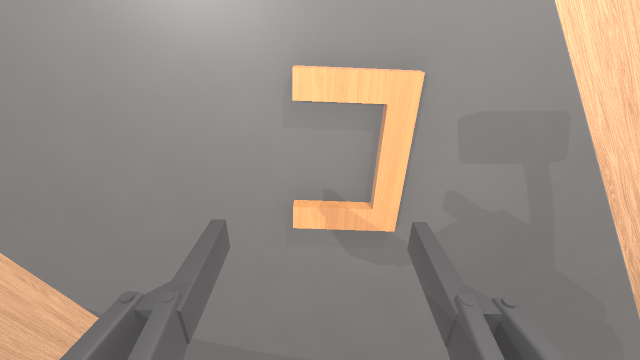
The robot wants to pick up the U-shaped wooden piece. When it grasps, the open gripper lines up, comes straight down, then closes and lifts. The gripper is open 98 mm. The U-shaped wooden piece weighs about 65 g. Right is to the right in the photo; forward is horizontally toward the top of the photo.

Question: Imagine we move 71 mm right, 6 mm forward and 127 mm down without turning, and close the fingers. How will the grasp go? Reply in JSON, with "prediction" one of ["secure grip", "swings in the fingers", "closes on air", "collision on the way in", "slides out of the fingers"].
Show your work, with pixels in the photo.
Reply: Open fingertips: [343, 142] and [451, 144]
Their height above the table: 5 mm
Way in: clear.
The fingers overlap it by 9 mm from their tips.
Width at the pads: 26 mm
Once gripped, the pads press on it head-on.
Weight: about 65 g
Center of mass: [363, 158], 31 mm horizontally from the middle of where it's gripped
The pads can hold that.
Answer: {"prediction": "secure grip"}
